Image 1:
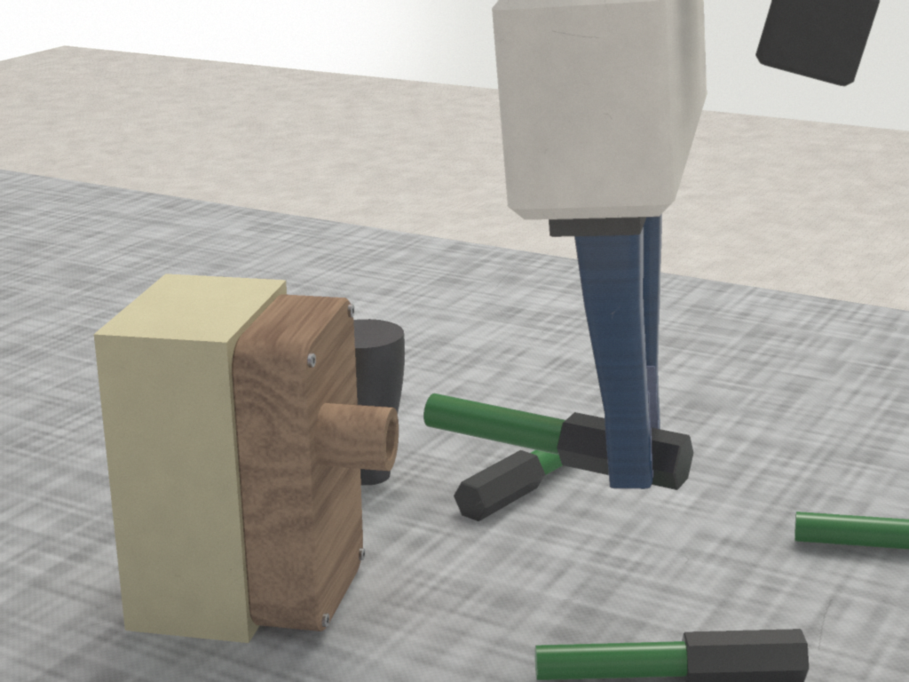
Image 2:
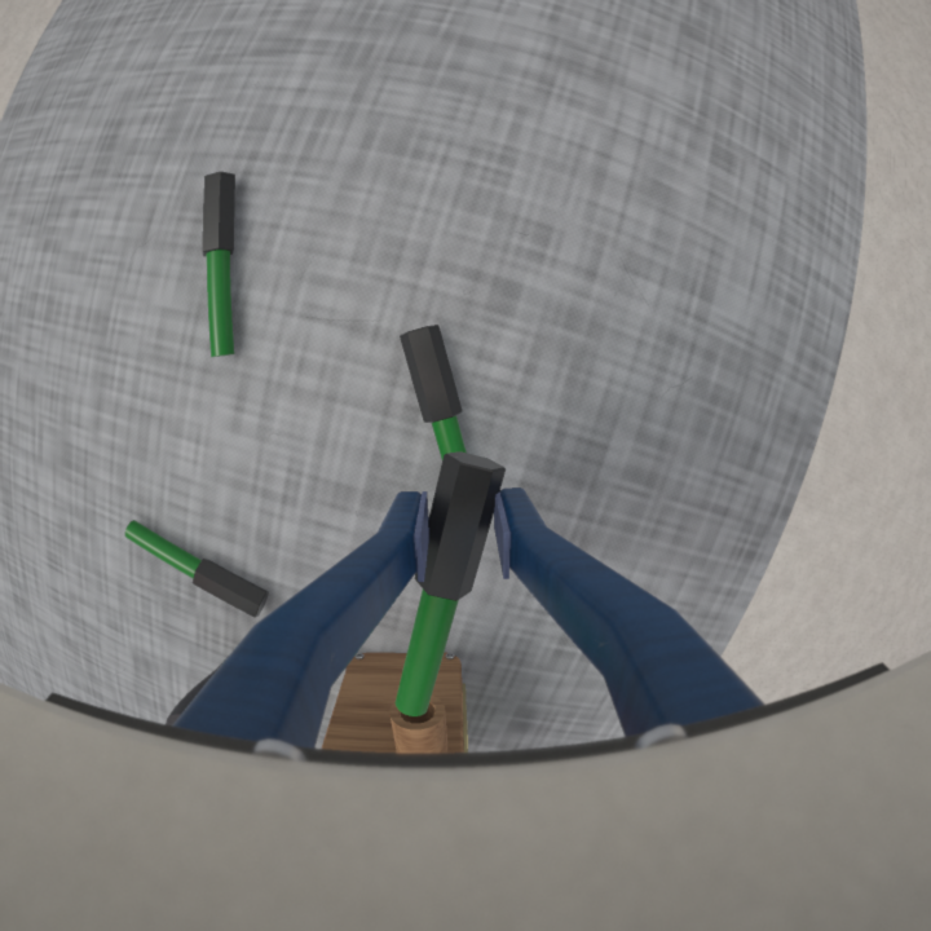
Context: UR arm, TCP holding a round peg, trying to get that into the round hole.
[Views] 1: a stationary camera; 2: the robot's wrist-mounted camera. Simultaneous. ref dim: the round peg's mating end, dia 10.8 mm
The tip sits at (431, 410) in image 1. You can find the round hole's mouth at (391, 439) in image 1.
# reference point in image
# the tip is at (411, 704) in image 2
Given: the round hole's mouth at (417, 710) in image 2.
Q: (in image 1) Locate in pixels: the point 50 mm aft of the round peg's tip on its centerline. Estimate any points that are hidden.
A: (578, 440)
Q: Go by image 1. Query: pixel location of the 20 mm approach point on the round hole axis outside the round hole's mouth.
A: (452, 443)
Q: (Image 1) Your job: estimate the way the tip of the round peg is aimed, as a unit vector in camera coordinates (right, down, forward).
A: [-0.88, -0.16, 0.44]
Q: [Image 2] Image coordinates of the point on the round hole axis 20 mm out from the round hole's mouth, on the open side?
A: (412, 669)
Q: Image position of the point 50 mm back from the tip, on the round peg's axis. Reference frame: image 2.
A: (445, 575)
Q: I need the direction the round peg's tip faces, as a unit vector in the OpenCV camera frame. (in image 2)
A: [-0.24, 0.95, 0.21]
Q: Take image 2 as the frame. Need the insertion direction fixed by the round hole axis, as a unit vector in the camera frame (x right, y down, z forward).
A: [0.03, 0.97, 0.24]
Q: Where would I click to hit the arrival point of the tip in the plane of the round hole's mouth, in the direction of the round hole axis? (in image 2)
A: (415, 732)
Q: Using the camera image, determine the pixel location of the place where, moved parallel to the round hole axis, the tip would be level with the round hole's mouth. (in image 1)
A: (390, 407)
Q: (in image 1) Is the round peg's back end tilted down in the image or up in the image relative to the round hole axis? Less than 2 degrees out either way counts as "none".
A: down
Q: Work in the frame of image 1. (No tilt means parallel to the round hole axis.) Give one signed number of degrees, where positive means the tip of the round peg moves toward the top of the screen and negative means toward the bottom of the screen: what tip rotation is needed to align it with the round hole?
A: -7
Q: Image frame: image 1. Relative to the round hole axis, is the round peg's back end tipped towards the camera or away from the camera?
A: towards
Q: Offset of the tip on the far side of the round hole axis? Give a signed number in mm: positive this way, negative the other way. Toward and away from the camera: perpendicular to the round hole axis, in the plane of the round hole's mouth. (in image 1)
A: -4.6
